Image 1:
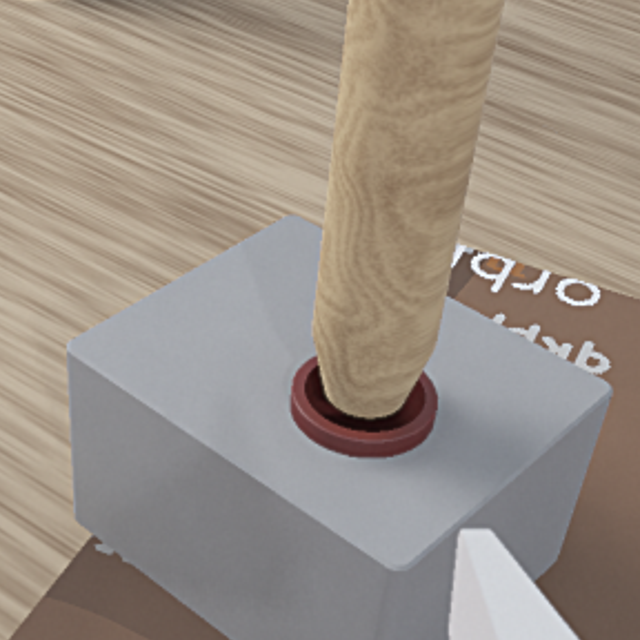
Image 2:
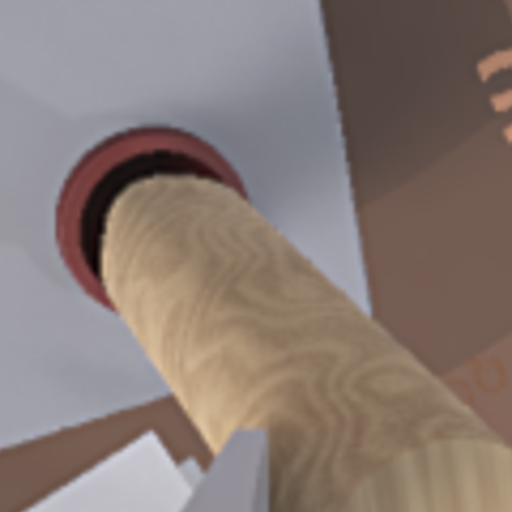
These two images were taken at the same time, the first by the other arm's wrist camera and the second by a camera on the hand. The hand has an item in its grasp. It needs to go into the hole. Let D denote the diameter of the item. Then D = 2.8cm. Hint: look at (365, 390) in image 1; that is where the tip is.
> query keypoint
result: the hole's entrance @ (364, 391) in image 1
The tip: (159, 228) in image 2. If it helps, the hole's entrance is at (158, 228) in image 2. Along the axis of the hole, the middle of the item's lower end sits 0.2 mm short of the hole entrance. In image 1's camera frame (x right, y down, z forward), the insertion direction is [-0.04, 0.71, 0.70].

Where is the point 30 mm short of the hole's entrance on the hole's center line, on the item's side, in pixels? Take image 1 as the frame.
(382, 285)

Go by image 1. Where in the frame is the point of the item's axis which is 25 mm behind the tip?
(378, 303)

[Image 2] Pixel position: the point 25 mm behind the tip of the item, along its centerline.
(199, 275)

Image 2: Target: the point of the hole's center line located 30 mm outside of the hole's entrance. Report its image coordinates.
(207, 284)

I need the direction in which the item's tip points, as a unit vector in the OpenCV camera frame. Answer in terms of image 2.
[-0.40, -0.39, 0.83]

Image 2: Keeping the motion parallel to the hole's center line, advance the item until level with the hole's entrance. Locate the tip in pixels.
(159, 228)

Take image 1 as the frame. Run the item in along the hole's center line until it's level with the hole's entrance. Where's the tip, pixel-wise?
(365, 391)

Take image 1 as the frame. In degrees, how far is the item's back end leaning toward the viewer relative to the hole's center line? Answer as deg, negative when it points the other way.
0

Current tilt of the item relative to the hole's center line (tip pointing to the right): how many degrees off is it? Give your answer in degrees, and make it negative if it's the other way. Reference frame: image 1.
0

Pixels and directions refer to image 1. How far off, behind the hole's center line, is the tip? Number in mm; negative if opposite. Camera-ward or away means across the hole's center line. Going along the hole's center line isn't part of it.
0.0

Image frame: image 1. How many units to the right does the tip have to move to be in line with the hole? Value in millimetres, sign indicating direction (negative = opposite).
0.0
